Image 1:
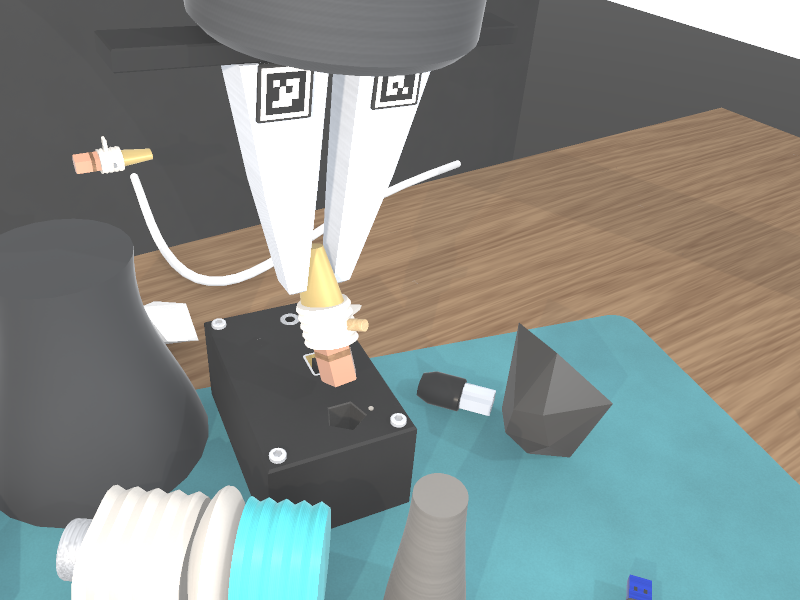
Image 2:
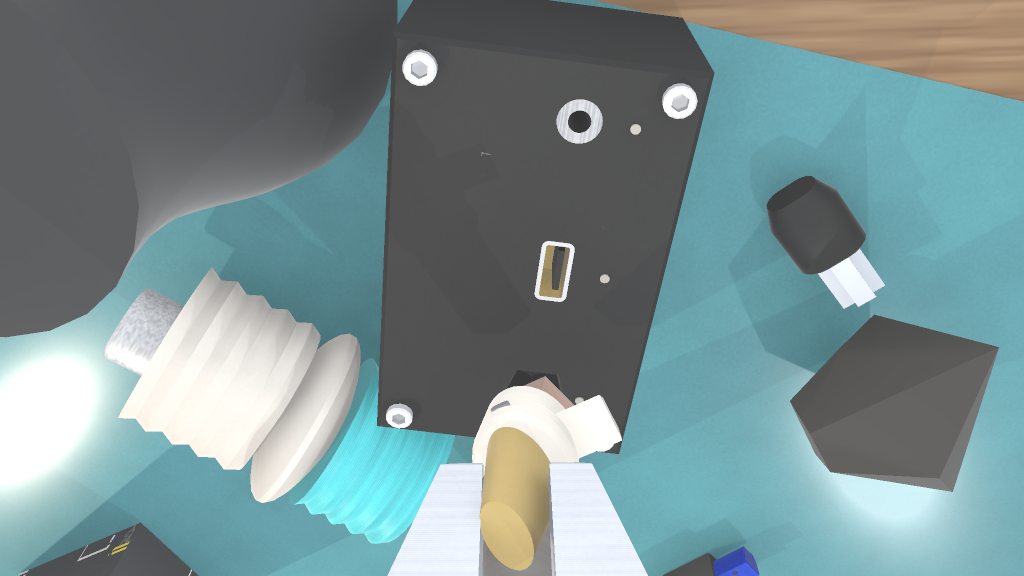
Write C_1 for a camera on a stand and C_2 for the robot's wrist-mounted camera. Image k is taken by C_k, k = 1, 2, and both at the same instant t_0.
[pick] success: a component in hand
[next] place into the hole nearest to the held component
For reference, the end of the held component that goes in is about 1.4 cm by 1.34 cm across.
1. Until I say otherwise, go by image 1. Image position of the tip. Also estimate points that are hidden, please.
[340, 377]
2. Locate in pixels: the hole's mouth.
[345, 415]
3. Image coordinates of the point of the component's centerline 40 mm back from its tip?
[317, 281]
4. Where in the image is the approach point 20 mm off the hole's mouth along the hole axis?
[347, 376]
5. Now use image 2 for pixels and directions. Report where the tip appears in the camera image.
[540, 407]
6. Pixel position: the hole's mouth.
[533, 394]
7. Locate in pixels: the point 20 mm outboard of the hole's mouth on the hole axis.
[531, 455]
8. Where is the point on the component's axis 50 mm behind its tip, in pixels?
[509, 524]
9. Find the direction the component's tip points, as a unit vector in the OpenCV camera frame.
[0.13, -0.21, 0.97]
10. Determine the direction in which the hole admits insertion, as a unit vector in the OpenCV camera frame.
[0.04, -0.52, 0.85]
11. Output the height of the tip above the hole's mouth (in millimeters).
13.1 mm
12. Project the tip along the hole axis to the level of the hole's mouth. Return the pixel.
[540, 370]
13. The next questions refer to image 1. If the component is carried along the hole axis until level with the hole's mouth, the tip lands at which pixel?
[340, 403]
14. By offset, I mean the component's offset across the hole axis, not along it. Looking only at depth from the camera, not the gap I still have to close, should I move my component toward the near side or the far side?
Toward the near side.
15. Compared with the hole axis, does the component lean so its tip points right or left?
right
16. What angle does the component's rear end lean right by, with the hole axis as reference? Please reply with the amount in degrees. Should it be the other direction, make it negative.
-14
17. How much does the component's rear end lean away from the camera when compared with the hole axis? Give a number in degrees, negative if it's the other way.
14
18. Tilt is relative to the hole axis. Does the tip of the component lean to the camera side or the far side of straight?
It leans to the camera side, by 14°.
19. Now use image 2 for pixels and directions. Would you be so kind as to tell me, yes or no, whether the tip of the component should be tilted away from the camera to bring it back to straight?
No
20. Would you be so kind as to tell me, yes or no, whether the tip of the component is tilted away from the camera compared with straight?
Yes
